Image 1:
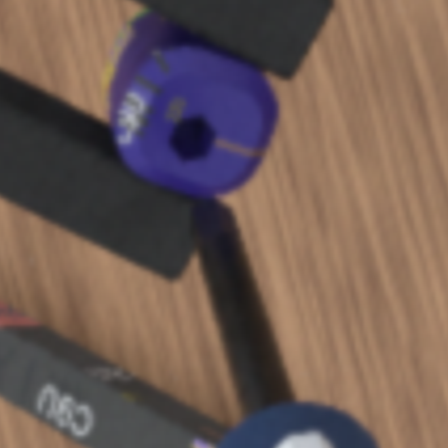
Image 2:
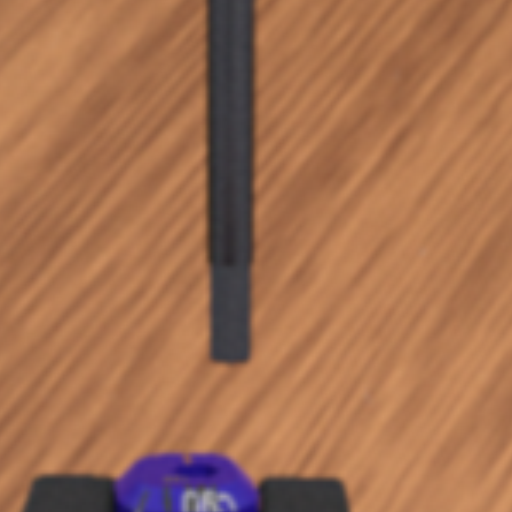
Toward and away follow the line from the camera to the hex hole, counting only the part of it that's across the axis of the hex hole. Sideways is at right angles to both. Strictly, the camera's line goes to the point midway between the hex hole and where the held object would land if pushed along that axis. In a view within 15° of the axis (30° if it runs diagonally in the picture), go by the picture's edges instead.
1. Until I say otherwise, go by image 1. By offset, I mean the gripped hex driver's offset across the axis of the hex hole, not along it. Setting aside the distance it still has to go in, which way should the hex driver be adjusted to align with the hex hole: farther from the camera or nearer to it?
Nearer
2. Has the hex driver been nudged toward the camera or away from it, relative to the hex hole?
Away from it
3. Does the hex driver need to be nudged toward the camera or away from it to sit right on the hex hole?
Toward it
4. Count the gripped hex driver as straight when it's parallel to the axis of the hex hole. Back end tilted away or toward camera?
toward
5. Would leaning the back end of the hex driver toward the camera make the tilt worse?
Yes
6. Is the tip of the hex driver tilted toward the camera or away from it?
away
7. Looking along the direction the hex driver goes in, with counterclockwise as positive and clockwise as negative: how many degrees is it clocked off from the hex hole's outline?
20°
